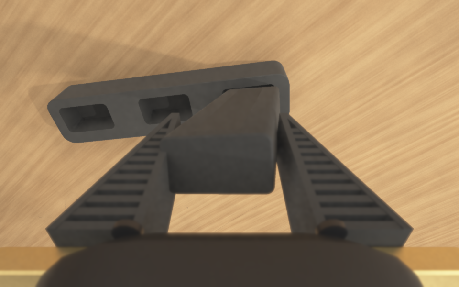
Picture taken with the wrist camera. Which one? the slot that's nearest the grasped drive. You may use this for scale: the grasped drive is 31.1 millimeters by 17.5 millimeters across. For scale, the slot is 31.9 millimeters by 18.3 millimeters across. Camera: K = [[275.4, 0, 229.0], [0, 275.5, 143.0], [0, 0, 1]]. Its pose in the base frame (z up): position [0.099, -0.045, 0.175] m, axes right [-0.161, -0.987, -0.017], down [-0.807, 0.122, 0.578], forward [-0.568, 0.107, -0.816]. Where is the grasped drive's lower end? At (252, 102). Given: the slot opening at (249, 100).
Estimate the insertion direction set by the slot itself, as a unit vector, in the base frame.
[0.00, 0.00, -1.00]
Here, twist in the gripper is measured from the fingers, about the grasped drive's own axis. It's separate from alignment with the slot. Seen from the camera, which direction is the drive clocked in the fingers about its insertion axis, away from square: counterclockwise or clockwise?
counterclockwise
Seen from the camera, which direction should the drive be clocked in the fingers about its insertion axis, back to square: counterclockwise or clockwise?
clockwise
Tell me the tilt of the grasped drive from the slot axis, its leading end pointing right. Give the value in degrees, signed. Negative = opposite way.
+7
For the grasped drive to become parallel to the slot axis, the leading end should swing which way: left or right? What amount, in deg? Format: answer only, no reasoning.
Left, 7°
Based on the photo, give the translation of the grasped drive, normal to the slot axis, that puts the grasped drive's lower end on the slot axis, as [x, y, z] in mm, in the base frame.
[-1.0, 2.1, 0.0]
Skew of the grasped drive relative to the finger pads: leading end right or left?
Right
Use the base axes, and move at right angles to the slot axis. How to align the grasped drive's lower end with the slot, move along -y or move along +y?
+y
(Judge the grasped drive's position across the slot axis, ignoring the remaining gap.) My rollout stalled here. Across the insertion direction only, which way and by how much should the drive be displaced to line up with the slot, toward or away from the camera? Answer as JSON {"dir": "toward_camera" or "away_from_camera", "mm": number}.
{"dir": "away_from_camera", "mm": 1.0}
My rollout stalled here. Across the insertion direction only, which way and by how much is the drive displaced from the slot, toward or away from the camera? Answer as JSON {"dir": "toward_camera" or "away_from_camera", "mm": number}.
{"dir": "toward_camera", "mm": 1.0}
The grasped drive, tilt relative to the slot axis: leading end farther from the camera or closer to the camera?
Farther
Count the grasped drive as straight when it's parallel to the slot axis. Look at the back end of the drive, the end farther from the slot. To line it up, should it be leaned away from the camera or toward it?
Away
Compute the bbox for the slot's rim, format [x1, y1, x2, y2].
[221, 83, 276, 116]
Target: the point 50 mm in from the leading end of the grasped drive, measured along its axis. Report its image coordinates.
(240, 124)
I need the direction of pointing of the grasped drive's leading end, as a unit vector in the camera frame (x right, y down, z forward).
[0.19, -0.32, 0.93]
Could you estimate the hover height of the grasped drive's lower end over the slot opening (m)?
0.0053 m
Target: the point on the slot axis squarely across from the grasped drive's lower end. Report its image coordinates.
(249, 104)
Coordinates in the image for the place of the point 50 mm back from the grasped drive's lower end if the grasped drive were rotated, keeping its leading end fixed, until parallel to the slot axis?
(258, 154)
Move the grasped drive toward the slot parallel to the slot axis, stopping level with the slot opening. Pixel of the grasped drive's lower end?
(252, 98)
